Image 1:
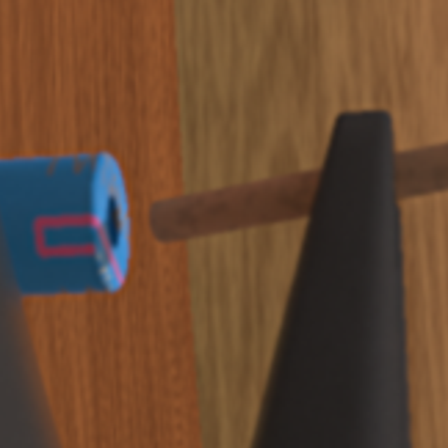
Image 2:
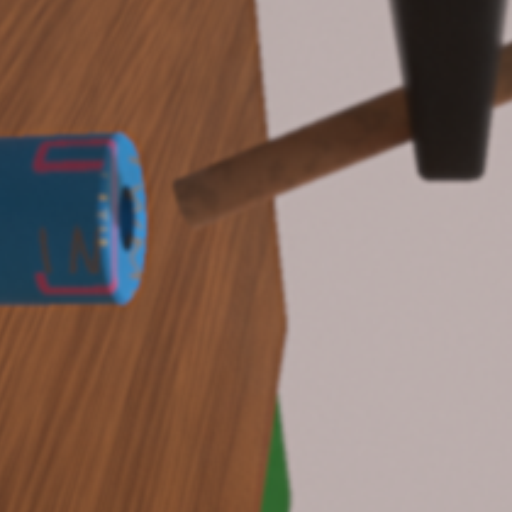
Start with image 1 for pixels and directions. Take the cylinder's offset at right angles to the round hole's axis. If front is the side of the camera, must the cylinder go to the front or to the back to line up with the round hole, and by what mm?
To the back, 1.3 mm.
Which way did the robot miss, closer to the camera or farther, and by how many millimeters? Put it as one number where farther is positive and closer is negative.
-1.3 mm
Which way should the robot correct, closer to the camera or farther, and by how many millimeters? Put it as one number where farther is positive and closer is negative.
+1.3 mm
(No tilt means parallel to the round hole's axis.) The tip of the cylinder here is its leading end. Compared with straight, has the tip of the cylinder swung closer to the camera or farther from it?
farther
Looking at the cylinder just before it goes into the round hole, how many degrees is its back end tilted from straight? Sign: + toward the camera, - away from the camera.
+20°
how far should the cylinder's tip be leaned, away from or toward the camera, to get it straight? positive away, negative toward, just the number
-20°
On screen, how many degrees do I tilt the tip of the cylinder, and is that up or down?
7°, up
